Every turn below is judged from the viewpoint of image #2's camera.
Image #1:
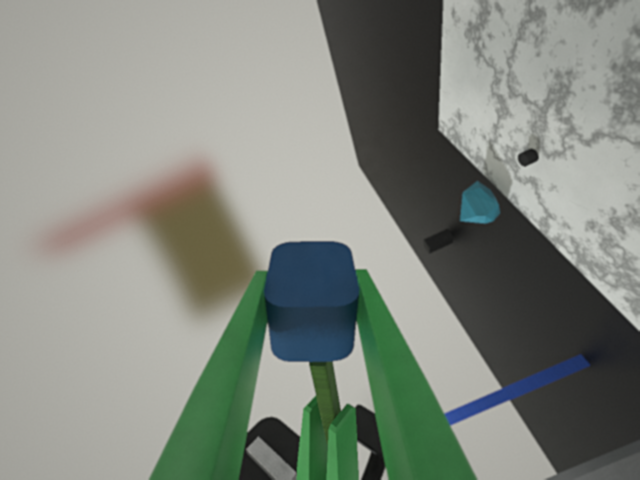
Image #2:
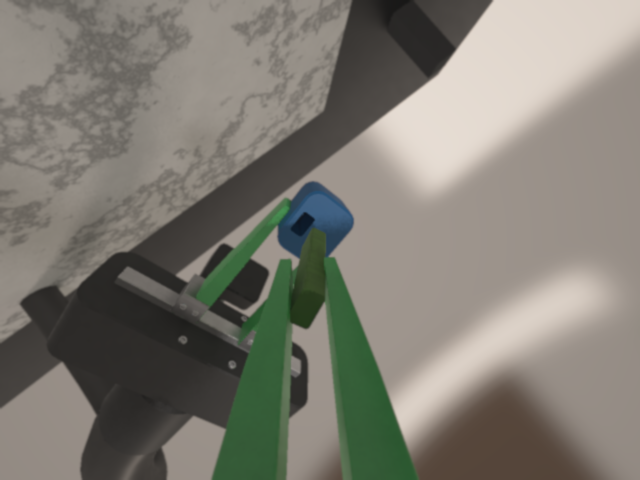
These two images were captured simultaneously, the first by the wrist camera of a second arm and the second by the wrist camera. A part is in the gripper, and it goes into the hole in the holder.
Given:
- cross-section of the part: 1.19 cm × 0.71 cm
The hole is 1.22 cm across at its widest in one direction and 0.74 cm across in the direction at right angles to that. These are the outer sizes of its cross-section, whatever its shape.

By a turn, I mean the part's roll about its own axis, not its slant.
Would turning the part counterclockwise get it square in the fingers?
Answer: yes
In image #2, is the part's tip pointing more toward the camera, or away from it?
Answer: away
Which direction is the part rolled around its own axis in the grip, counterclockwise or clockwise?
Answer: clockwise
